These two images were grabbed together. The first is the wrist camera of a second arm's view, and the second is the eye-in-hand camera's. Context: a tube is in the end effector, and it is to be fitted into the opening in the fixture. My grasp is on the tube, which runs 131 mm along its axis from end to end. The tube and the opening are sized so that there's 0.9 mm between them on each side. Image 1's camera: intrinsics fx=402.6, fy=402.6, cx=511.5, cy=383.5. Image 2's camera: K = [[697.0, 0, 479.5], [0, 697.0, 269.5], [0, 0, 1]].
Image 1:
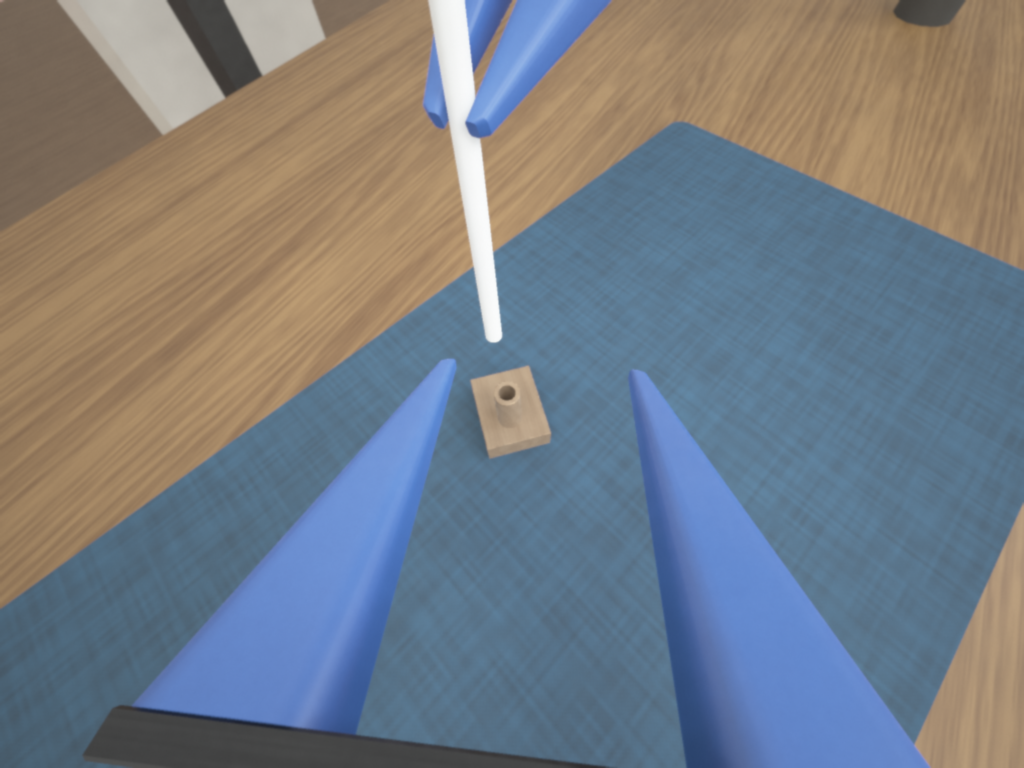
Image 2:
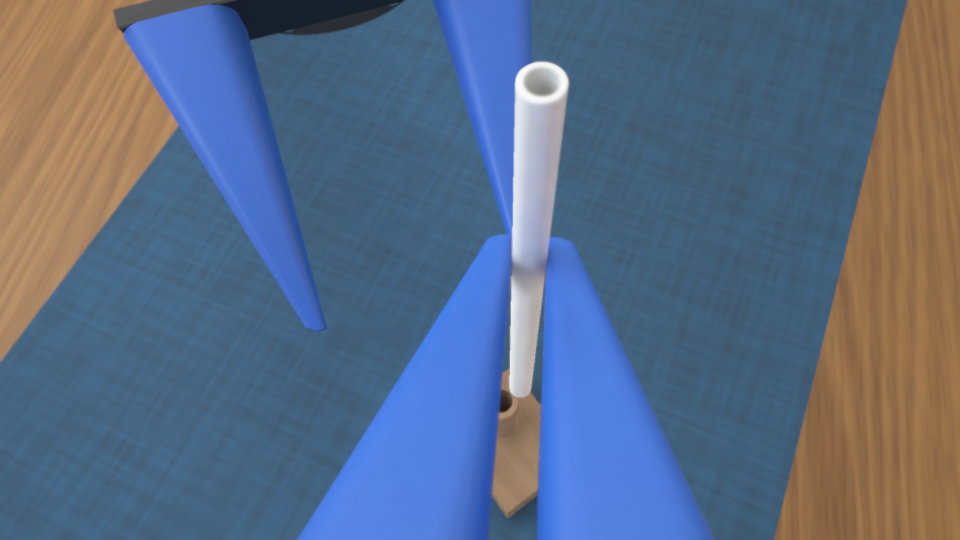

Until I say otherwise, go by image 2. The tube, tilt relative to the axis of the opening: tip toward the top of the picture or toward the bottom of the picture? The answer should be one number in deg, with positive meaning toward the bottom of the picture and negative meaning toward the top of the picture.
0
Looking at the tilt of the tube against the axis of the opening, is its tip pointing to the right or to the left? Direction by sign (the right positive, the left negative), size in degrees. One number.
0
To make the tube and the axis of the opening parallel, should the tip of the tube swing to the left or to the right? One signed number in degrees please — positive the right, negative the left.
0
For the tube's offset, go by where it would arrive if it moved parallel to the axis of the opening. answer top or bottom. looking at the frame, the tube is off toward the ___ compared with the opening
bottom
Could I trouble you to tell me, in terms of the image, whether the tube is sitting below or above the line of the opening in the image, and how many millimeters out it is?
Below, 6 mm
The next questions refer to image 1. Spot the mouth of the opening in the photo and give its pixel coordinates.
(506, 392)
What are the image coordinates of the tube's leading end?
(493, 335)
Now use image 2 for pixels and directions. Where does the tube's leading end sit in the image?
(520, 387)
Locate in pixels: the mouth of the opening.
(500, 400)
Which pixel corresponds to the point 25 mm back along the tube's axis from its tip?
(522, 360)
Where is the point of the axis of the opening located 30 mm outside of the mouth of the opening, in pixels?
(499, 374)
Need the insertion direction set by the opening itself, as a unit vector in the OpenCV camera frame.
[0.04, 0.43, 0.90]
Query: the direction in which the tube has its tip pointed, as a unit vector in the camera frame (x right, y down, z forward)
[0.03, 0.43, 0.90]
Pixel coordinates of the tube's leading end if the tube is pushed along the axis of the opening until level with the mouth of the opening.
(518, 416)
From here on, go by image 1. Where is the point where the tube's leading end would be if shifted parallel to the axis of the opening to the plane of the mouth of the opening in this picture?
(499, 379)
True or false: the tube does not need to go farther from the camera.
True
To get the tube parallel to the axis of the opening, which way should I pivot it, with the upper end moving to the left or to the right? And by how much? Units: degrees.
0°
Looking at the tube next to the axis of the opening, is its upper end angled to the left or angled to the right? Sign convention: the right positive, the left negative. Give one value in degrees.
0
